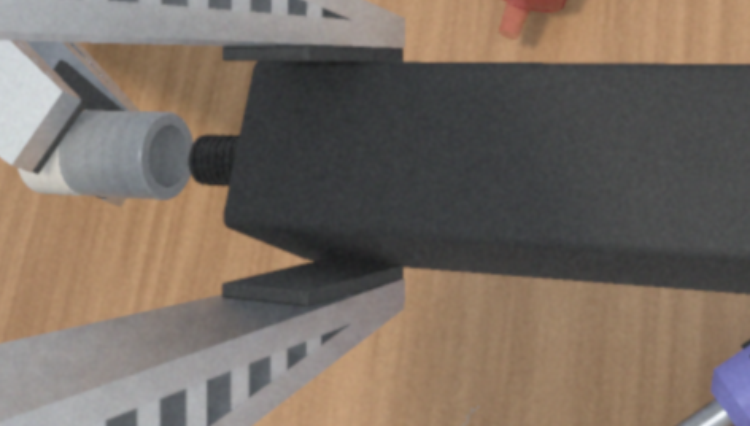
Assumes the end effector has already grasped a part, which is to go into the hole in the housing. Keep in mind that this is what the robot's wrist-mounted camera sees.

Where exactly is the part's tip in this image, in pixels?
[203, 159]
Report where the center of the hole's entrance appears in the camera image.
[168, 156]
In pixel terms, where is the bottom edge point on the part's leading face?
[201, 184]
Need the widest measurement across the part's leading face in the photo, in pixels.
50
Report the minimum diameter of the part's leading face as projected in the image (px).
31
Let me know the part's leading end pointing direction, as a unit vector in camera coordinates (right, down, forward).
[-0.87, 0.01, 0.49]
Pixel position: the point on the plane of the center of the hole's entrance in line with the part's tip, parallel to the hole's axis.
[186, 159]
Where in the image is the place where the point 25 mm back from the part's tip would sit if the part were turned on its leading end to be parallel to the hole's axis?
[342, 164]
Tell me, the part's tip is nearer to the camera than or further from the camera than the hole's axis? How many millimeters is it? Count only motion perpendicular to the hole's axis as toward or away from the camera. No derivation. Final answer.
4.4 mm further
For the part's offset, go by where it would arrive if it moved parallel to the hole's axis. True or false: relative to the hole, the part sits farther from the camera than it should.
True
